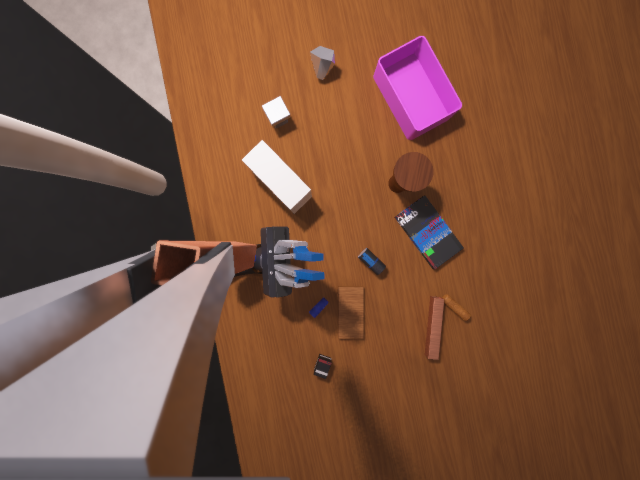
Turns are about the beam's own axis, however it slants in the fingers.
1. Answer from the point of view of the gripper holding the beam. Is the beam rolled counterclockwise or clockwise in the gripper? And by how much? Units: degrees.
9° clockwise
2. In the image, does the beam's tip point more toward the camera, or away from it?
Away
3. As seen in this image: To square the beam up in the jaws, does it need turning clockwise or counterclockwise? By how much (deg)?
9° counterclockwise
